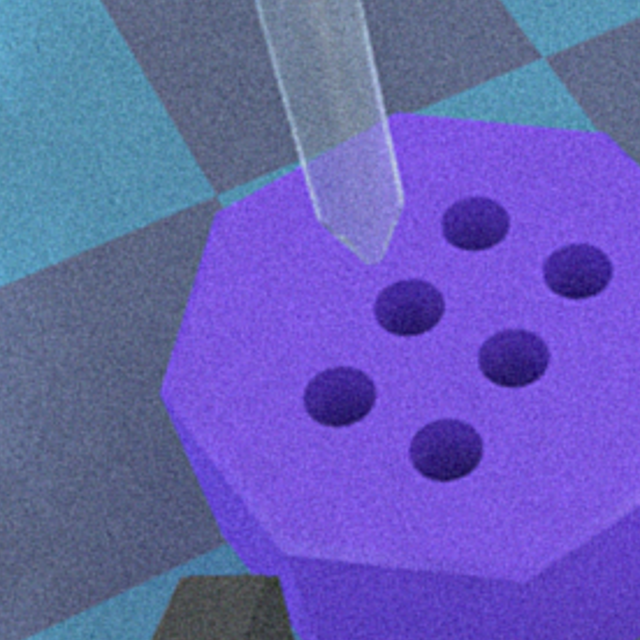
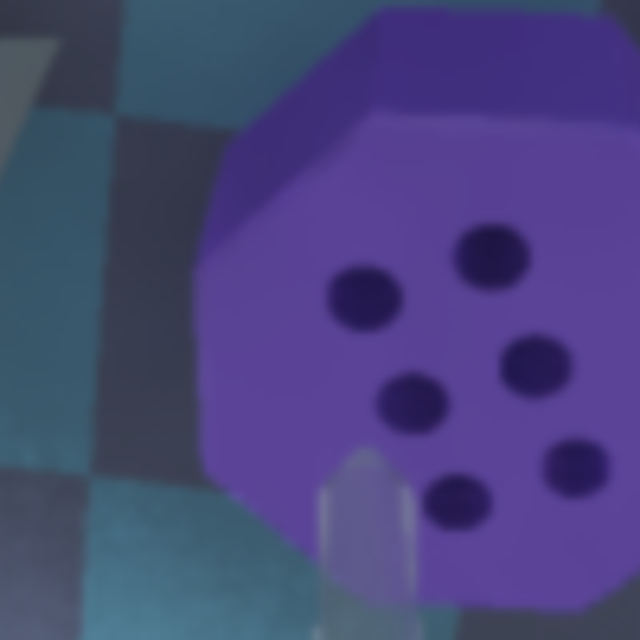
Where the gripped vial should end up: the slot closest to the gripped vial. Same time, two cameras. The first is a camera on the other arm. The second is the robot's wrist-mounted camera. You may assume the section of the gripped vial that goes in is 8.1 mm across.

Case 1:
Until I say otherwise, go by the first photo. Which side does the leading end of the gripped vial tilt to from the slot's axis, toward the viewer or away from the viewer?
toward
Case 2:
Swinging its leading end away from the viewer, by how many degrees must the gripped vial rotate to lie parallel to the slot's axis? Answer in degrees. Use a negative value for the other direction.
2
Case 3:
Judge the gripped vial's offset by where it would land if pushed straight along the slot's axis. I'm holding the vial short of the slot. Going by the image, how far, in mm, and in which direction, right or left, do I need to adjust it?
3.5 mm, right
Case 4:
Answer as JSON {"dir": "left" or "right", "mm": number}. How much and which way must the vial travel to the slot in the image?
{"dir": "right", "mm": 3.5}
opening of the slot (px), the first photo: (446, 449)
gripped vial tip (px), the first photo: (372, 256)
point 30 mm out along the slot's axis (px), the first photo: (416, 288)
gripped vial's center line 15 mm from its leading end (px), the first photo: (344, 143)
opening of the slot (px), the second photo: (364, 299)
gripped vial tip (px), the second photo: (365, 455)
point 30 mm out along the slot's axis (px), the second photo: (352, 448)
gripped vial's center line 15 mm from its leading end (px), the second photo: (366, 552)
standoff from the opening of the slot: 36.0 mm
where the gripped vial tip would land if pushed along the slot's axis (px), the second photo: (378, 274)
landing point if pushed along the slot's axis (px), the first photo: (416, 455)
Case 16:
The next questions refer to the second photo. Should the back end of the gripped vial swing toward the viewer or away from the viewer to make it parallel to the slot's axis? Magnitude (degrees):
0°
